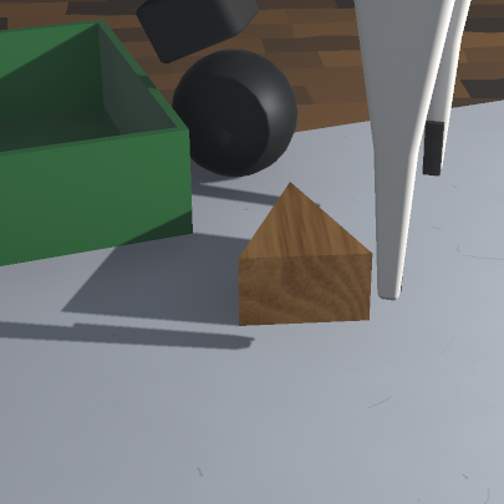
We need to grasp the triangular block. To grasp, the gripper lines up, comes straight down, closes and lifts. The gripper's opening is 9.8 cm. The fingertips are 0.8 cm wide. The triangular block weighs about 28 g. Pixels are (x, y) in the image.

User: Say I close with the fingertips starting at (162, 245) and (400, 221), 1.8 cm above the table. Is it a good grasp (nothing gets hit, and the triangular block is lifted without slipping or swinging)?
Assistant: Yes
